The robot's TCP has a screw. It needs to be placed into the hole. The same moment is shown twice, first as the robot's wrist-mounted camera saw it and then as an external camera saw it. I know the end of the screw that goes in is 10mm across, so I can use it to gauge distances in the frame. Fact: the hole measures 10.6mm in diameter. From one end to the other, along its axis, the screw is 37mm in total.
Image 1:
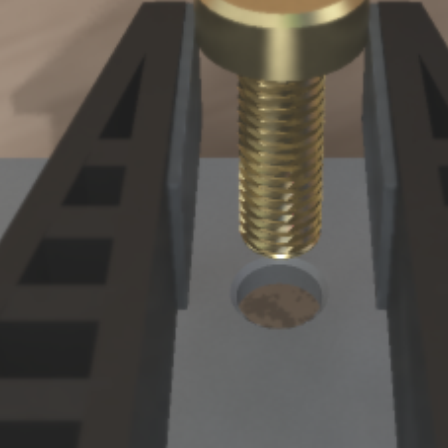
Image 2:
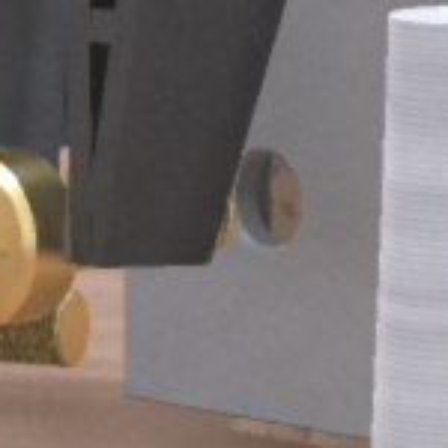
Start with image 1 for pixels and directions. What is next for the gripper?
It's lined up and straight, so guide it straight in.
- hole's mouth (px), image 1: (279, 291)
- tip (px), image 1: (280, 232)
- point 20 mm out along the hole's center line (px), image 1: (279, 163)
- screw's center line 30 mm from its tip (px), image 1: (281, 21)
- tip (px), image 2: (204, 209)
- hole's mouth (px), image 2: (264, 201)
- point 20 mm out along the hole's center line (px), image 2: (141, 219)
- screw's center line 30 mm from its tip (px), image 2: (13, 235)
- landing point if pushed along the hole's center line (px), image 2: (262, 200)
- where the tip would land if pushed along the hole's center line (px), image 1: (280, 291)
